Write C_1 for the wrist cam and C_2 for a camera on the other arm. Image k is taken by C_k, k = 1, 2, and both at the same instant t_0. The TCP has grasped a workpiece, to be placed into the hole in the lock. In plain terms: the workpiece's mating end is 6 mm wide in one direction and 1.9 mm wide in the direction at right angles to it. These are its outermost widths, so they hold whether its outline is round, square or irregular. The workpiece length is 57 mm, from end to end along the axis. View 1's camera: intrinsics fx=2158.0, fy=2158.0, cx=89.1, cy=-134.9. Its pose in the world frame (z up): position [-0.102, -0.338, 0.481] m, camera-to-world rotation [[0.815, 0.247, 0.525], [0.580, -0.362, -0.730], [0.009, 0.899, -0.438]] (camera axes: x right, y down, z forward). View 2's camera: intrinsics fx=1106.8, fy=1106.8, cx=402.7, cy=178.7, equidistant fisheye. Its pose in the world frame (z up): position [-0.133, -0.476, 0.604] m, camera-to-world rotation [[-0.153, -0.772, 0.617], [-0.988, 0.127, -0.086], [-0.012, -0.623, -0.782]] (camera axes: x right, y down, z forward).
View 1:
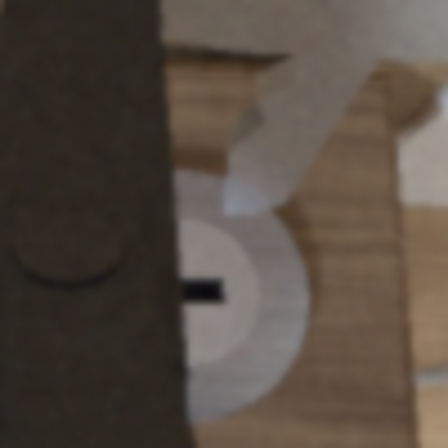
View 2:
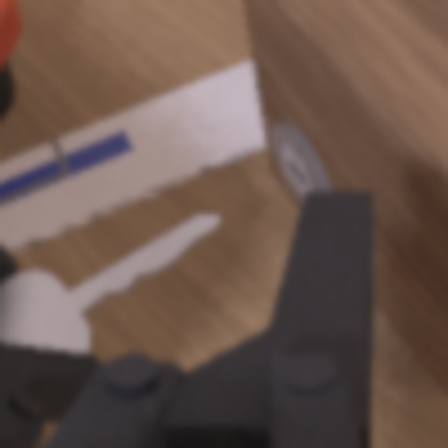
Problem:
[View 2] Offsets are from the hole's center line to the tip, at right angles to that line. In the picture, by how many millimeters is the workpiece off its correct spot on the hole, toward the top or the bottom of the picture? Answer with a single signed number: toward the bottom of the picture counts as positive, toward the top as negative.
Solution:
+1.2 mm
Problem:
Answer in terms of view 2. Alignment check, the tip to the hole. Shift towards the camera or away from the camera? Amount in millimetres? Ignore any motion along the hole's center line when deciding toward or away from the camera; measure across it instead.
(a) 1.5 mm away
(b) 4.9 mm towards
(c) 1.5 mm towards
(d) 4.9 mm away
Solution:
c
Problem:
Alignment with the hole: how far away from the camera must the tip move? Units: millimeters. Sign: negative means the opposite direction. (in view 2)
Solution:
-1.5
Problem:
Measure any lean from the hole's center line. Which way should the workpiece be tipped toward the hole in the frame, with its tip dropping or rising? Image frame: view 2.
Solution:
dropping
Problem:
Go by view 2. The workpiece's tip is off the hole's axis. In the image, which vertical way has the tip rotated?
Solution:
Up
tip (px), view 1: [235, 202]
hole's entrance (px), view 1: [187, 290]
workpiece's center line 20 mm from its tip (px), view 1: [292, 106]
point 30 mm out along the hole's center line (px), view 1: [278, 178]
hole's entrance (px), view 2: [297, 172]
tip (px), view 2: [219, 221]
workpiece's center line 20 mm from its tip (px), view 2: [131, 273]
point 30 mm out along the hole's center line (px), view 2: [163, 243]
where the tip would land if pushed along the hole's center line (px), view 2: [298, 179]
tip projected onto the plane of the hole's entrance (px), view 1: [185, 267]
